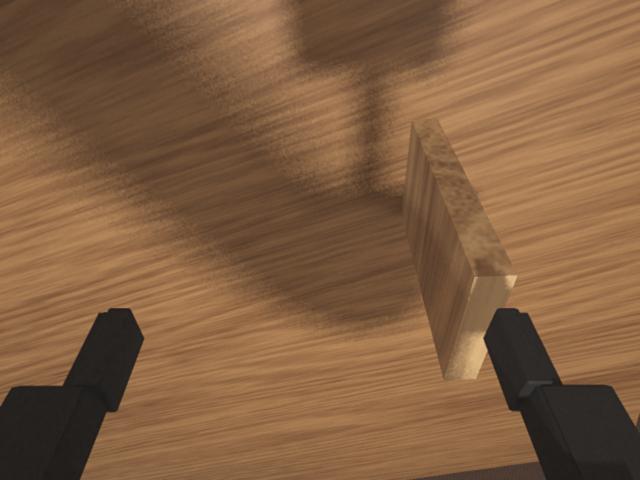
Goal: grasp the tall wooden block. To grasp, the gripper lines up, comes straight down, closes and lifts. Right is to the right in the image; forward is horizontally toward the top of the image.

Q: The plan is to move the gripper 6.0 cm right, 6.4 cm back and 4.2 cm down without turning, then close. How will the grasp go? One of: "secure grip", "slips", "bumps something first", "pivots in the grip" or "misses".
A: secure grip

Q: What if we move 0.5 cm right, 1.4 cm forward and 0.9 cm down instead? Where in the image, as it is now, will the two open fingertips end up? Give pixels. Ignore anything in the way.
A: (152, 265) and (509, 266)

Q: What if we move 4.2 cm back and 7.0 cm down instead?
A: (211, 259) and (419, 259)
